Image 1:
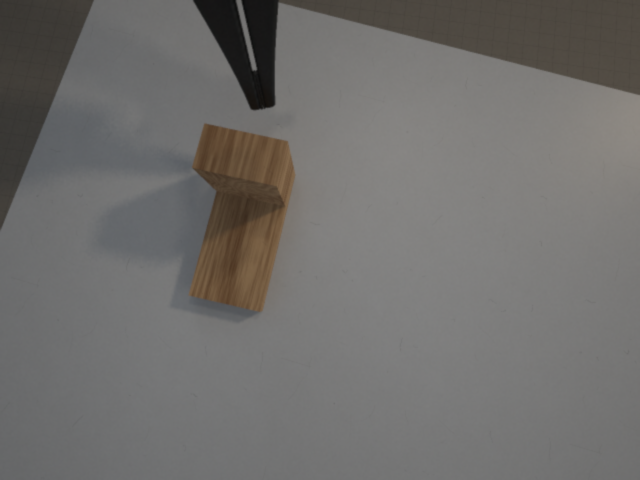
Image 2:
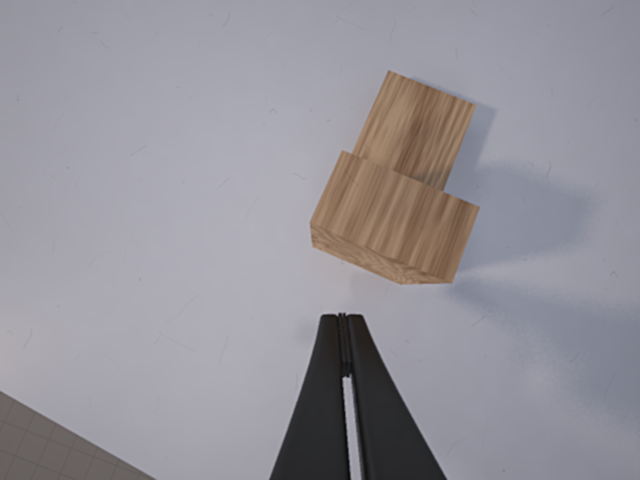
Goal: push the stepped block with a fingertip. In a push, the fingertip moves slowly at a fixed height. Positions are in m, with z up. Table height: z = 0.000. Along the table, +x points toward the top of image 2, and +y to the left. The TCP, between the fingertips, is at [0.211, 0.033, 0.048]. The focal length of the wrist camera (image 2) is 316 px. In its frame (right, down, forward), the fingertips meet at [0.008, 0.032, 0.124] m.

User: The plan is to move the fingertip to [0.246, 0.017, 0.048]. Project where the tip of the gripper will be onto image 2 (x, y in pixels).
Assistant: [380, 230]

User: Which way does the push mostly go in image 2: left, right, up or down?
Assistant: up

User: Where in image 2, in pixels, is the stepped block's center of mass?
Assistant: [387, 200]

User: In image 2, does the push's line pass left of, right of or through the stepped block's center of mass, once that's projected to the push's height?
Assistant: Through it

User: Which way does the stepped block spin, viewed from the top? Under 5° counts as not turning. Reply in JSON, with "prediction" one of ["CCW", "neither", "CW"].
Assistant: {"prediction": "neither"}
